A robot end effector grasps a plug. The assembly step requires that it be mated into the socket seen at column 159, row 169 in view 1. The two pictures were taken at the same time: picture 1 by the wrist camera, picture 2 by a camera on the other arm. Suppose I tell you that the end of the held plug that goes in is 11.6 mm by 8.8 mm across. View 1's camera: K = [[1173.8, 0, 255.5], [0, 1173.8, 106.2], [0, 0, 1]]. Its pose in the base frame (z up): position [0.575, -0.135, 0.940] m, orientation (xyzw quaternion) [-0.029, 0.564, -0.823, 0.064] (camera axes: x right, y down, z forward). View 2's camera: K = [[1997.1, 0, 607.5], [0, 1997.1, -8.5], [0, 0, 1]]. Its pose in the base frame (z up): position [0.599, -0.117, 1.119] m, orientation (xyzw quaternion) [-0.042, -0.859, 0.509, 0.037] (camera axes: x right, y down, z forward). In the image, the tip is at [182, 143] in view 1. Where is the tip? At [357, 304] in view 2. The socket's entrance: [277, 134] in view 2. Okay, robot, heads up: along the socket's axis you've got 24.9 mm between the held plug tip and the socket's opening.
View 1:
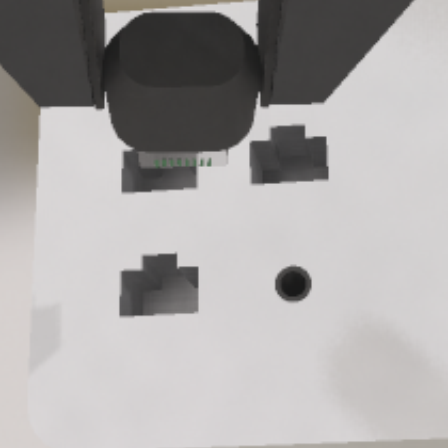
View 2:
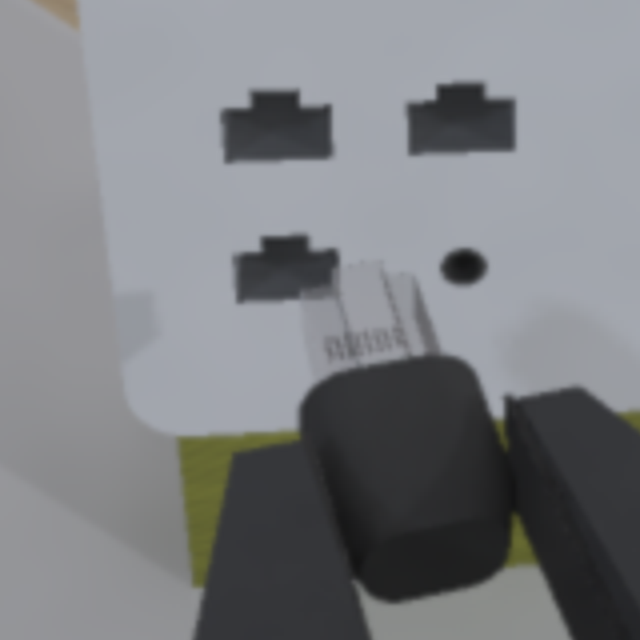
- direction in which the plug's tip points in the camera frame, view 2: [-0.30, -0.51, 0.81]
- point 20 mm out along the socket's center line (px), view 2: [270, 239]

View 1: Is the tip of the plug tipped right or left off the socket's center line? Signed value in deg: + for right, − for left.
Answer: -11.1
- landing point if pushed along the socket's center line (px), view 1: [214, 196]
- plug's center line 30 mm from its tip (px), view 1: [182, 66]

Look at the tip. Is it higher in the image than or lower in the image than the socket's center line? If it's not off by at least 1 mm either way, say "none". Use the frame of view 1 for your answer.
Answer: lower

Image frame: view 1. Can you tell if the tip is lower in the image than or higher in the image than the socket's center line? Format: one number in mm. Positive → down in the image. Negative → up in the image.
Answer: +5
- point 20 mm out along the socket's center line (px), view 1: [129, 126]
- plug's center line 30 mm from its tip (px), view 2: [423, 516]
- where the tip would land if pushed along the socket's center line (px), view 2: [357, 168]
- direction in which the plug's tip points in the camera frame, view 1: [-0.06, 0.32, 0.95]

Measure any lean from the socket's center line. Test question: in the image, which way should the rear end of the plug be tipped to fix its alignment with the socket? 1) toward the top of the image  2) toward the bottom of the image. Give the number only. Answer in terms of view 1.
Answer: 1

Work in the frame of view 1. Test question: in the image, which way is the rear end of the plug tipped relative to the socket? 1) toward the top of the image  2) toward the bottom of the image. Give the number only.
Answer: 2
